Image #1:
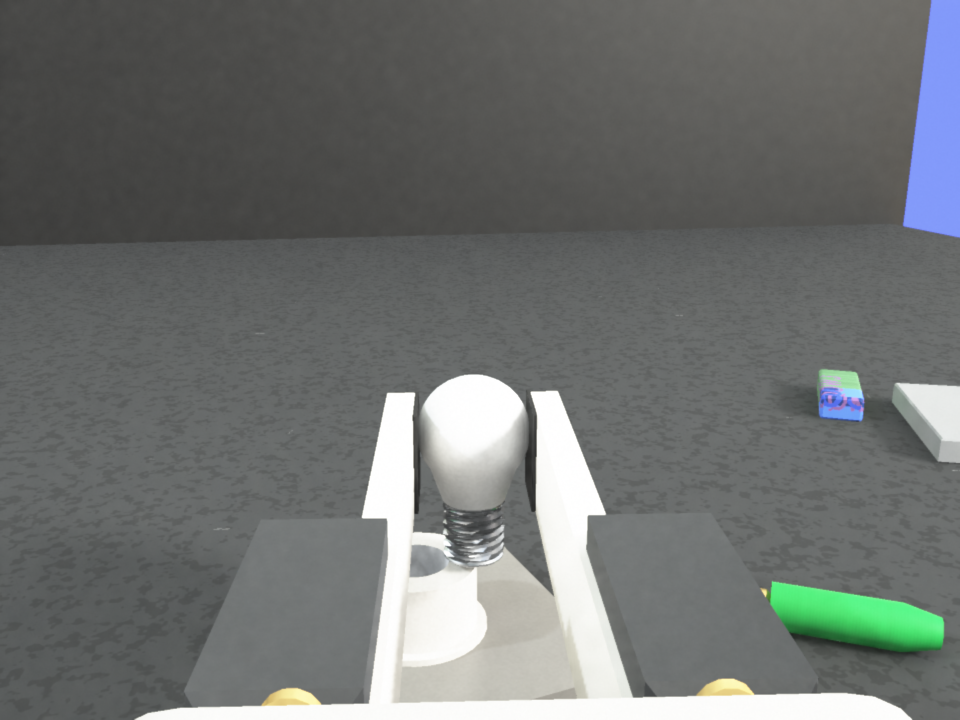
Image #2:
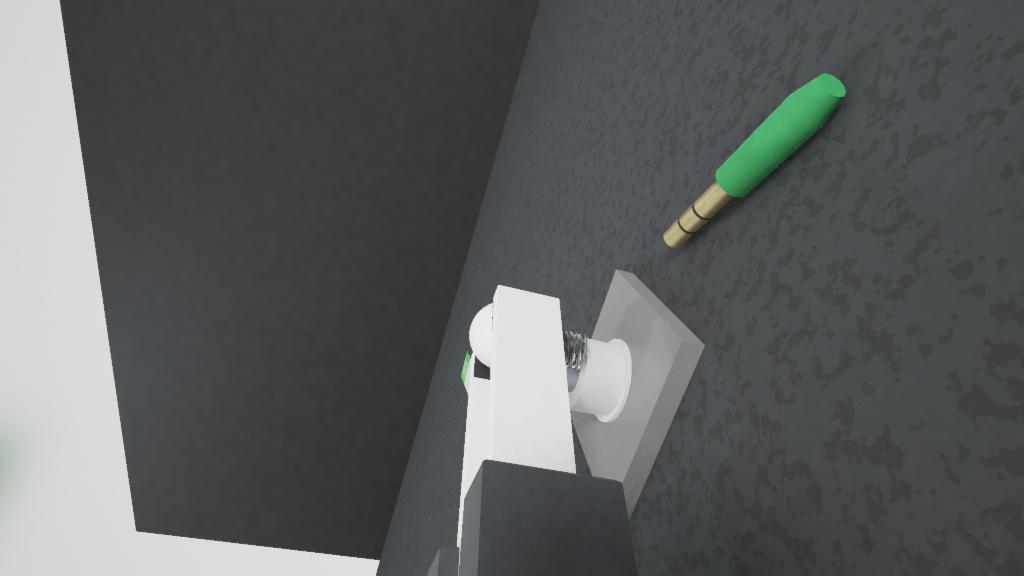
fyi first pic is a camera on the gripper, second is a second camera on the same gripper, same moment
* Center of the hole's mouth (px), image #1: x=414, y=560
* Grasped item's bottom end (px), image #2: x=580, y=351
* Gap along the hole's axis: 2 mm
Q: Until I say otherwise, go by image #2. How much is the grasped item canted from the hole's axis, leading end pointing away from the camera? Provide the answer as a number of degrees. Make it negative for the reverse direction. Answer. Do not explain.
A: 0
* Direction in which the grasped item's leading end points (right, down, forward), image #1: [0.00, 0.96, 0.27]
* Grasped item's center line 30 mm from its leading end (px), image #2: x=489, y=332
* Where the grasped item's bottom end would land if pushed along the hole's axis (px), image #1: x=473, y=562
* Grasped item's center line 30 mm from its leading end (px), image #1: x=473, y=407
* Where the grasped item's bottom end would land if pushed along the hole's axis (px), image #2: x=586, y=352
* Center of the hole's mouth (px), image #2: x=572, y=372
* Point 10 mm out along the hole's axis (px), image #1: x=413, y=513
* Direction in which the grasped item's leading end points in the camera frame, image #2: [0.96, 0.22, 0.19]
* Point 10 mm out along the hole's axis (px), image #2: x=544, y=366
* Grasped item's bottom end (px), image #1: x=473, y=554
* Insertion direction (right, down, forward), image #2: [0.96, 0.22, 0.19]
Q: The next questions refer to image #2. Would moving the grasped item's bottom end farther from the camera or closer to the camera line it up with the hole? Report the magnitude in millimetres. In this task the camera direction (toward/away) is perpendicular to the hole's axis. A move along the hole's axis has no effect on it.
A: Farther, 9 mm
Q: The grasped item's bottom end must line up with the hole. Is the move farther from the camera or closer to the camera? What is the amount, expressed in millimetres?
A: Farther, 9 mm
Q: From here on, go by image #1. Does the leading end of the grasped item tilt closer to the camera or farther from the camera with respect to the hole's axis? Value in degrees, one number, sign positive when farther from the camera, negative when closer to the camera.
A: 0
